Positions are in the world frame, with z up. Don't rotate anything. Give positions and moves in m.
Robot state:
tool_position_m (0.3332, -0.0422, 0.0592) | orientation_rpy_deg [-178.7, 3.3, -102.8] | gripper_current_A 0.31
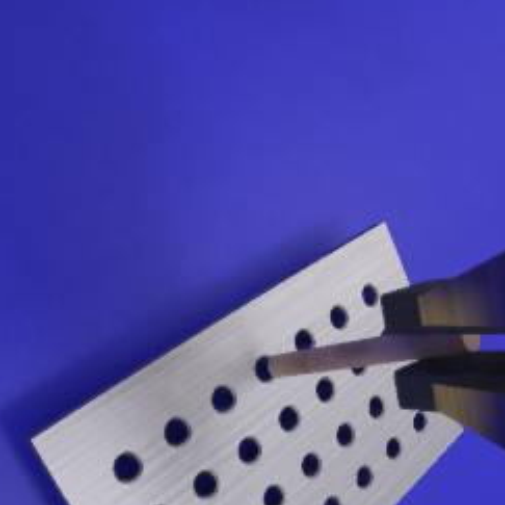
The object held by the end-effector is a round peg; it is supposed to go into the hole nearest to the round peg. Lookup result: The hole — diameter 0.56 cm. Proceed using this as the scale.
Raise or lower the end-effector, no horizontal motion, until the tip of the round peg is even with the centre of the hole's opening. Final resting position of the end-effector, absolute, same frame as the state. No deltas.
(0.3332, -0.0422, 0.0538)
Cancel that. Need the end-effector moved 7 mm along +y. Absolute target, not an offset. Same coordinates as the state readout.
(0.3332, -0.0352, 0.0592)
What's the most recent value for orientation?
[-178.7, 3.3, -102.8]
